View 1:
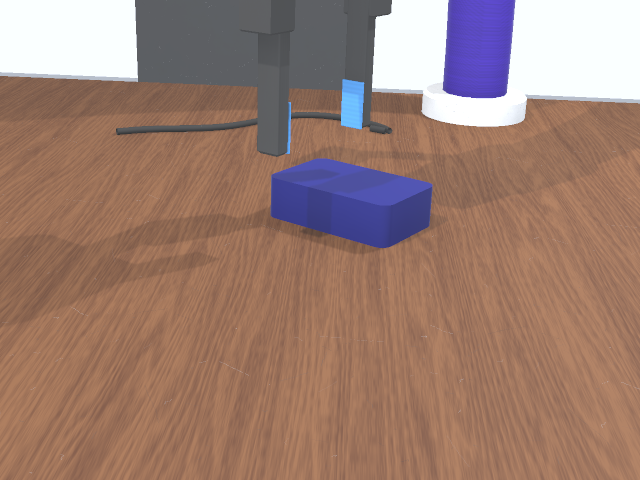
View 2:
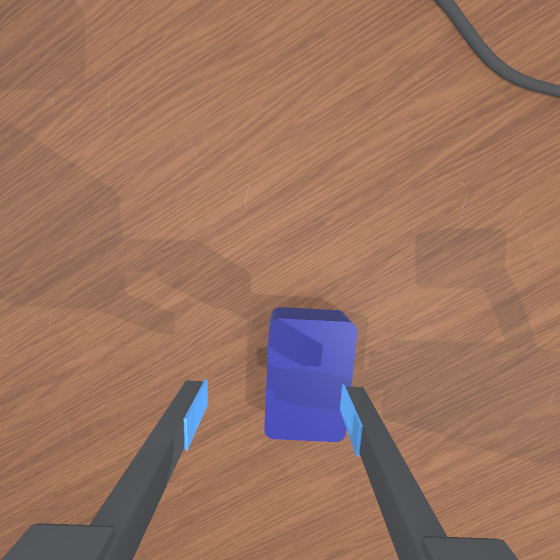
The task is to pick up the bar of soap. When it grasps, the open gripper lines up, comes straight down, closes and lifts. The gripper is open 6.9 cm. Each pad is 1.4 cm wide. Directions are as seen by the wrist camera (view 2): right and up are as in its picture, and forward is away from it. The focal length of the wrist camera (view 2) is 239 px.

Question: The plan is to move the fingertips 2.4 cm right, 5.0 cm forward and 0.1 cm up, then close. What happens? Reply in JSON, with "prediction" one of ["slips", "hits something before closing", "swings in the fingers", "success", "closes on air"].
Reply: {"prediction": "success"}

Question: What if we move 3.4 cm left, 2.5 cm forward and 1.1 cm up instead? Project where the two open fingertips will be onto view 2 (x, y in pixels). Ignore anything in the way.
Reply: [164, 355] and [275, 359]

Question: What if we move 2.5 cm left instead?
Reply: [159, 392] and [292, 396]

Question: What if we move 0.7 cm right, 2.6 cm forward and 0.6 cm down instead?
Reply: [231, 381] and [341, 385]

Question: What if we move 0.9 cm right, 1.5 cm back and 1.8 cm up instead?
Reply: [217, 367] and [369, 372]
